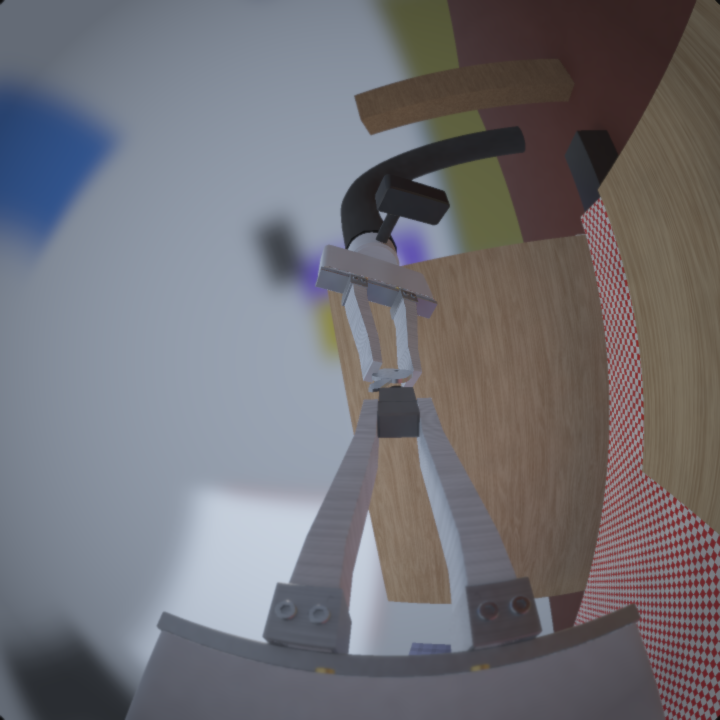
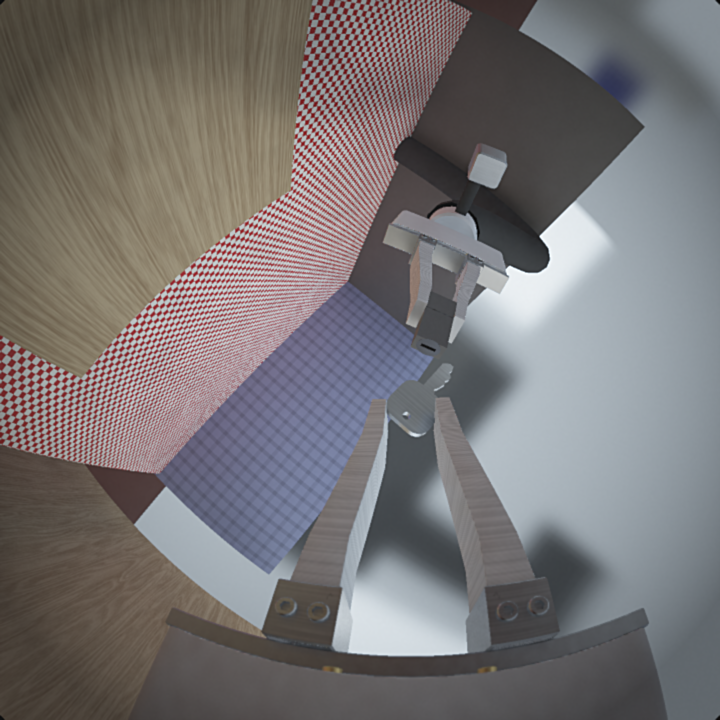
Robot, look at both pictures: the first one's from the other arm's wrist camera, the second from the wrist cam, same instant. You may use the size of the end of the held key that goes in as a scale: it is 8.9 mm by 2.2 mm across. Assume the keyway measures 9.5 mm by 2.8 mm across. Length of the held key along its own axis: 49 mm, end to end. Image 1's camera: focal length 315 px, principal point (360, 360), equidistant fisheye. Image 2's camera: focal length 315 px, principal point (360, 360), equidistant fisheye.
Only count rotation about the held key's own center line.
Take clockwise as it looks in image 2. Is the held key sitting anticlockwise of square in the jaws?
no
